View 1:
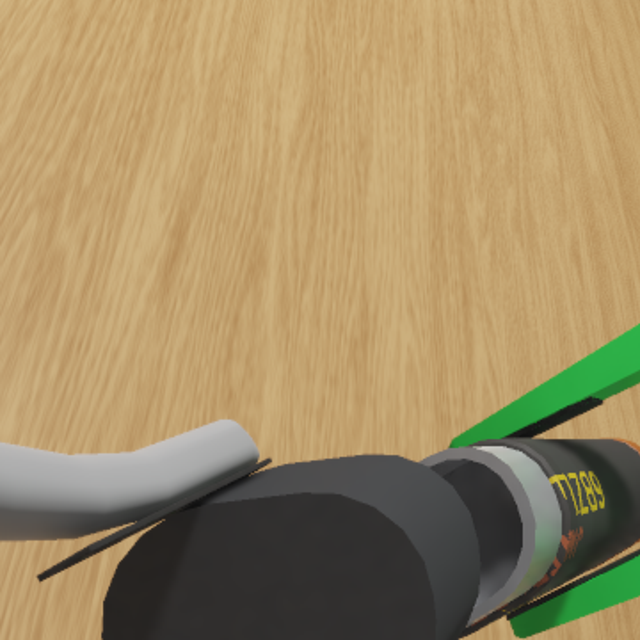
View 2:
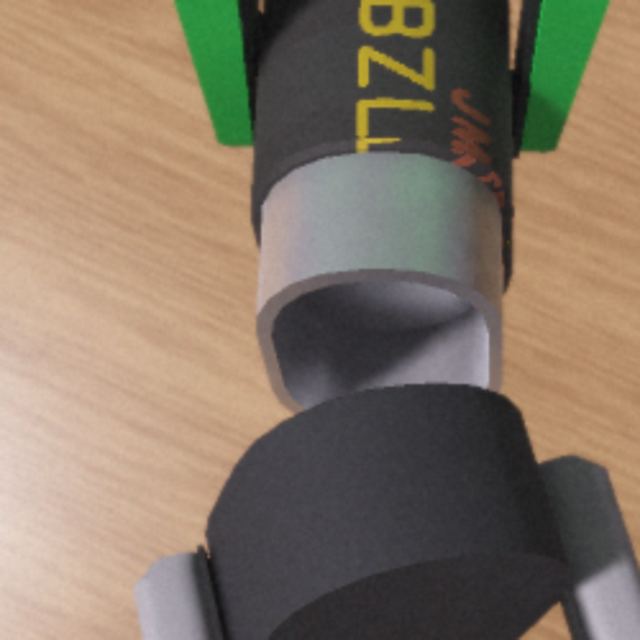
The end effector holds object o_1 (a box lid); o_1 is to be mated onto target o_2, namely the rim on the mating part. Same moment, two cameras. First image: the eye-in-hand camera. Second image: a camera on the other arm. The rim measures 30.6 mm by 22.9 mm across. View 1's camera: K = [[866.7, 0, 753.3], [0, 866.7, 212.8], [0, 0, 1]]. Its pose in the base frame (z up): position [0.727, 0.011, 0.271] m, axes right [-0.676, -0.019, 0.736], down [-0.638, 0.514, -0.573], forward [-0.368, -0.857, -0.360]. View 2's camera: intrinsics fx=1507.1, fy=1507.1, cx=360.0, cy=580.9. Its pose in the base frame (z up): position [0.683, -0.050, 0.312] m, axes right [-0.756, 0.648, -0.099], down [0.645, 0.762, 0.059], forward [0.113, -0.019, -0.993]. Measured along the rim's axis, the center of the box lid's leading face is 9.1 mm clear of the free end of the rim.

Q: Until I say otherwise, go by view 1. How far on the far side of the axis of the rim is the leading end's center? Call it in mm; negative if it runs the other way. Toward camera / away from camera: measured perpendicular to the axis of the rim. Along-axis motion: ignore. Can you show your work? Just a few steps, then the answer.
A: View 1: leading end at [339, 568], rim at [429, 548]
View 2: leading end at [360, 480], rim at [382, 359]
Let g be the gap along the axis, d the offset away from view 1's camera, and s the offset downward in view 1
s ≈ -0.5 mm
In view 1 it looks 10.9 mm out along the axis: 0.42 g + 0.91 d = 10.9
In view 2 it looks 11.7 mm out along the axis: 0.86 g + 0.5 d + 0.1 s = 11.7
Solving: g = 9.2 mm, d = 7.8 mm
So: +7.8

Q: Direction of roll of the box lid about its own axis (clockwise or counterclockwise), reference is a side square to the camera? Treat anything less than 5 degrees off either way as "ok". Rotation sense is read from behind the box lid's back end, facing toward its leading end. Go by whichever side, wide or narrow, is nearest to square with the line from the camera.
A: clockwise

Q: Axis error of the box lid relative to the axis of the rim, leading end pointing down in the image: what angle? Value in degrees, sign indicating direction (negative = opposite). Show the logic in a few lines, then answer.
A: Leading end at [339, 568]
10 mm back along its center line: [300, 601]
If it were straight, that would be at [293, 580]
The difference has a component of 22.4 px down in the image
At about 8.9 px/mm, that's 22.4 / 8.9 = 2.5 mm
Its back end leans asin(2.5 / 10) = 14° that way, so its leading end points up in the image
So: -14

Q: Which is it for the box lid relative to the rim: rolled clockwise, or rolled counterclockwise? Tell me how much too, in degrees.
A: clockwise, 24 degrees

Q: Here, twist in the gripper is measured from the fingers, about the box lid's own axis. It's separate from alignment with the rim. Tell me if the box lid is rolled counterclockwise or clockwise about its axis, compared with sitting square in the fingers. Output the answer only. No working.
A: clockwise

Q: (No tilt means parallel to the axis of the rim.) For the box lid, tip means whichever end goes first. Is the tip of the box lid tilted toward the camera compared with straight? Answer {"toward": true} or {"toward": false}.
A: {"toward": false}

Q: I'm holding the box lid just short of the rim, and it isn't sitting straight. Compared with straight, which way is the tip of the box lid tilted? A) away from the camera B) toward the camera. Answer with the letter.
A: A
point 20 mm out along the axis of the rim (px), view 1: [353, 569]
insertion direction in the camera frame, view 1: [0.08, 0.25, 0.96]
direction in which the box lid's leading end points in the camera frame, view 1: [-0.02, 0.02, 1.00]
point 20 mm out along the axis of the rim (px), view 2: [378, 552]
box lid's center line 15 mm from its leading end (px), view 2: [397, 620]
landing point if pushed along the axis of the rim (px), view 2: [362, 398]
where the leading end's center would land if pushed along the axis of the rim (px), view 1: [375, 559]

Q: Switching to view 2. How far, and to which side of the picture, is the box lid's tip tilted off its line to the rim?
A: 15° to the left

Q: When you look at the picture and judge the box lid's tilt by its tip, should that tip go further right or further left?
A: The tip should go further right.
